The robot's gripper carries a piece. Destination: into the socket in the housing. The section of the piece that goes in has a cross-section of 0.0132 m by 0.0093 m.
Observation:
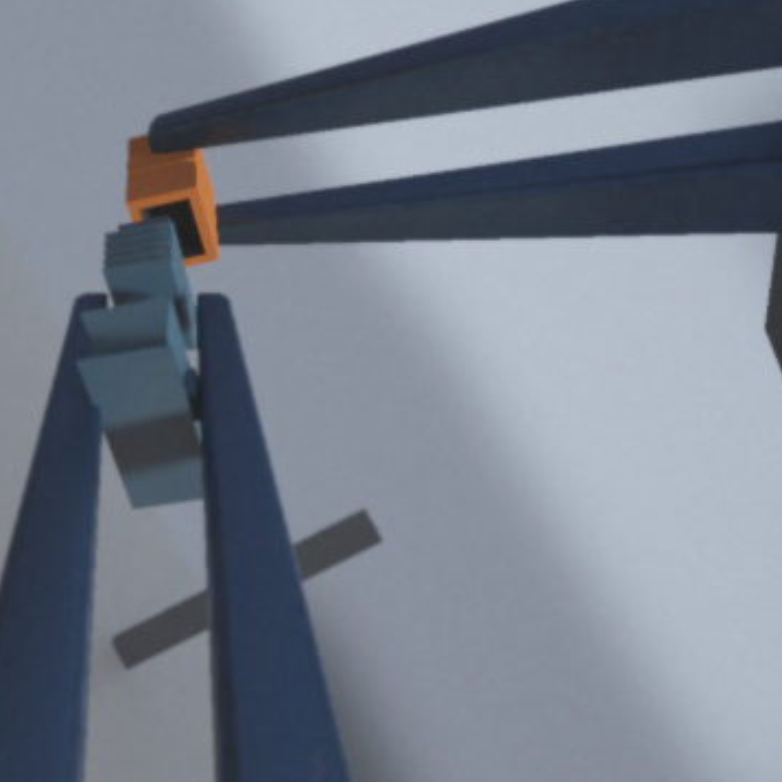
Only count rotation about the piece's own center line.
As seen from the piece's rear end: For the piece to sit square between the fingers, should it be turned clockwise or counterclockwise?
clockwise

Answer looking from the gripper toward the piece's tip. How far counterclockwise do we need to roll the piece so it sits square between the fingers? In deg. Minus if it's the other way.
-13

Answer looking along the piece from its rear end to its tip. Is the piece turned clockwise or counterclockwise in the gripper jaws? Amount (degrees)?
counterclockwise, 13°

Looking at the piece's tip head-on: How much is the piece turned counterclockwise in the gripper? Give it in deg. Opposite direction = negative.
-13
